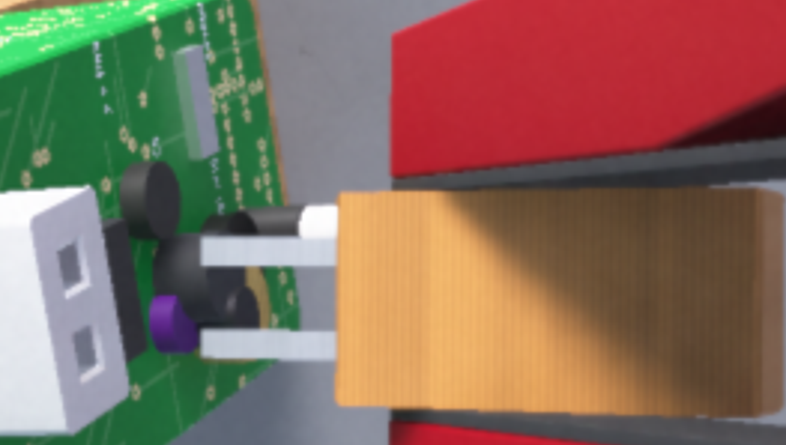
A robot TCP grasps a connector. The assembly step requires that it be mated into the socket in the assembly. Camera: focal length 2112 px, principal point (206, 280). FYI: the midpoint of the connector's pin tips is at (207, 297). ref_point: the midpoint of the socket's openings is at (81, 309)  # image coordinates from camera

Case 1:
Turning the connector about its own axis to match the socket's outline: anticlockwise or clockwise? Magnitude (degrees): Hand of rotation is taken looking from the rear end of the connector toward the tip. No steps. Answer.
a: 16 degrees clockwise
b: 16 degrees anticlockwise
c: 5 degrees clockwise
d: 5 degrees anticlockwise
b
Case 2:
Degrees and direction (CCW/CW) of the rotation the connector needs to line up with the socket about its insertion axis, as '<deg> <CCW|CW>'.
16 CCW
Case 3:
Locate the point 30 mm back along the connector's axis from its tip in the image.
(754, 302)
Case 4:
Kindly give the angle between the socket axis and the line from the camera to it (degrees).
60 degrees
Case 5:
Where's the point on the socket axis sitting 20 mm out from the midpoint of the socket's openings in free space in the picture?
(406, 294)
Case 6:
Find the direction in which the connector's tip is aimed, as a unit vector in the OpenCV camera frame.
[-0.90, 0.00, 0.44]
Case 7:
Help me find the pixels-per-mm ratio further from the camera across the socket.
8.7
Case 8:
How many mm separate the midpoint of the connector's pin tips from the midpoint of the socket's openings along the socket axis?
8 mm
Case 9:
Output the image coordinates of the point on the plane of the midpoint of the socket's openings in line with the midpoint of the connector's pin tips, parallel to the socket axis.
(75, 303)
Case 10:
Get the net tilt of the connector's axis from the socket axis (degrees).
3 degrees
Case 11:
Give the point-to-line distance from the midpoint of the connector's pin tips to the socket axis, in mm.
1 mm
